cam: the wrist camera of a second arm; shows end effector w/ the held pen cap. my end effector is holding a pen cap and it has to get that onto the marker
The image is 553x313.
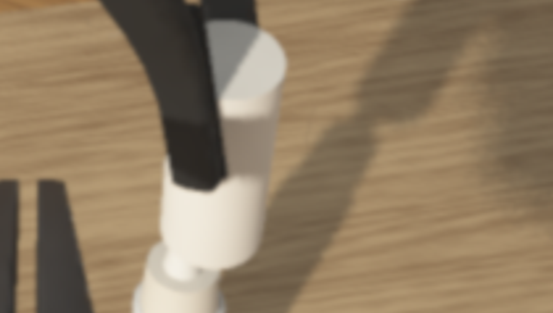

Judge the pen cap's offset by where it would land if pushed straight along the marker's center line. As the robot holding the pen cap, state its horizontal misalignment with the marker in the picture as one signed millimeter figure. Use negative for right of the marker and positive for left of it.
-3.9 mm

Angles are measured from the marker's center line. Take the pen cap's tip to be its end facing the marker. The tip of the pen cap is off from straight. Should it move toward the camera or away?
toward

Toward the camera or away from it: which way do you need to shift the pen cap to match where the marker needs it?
Toward
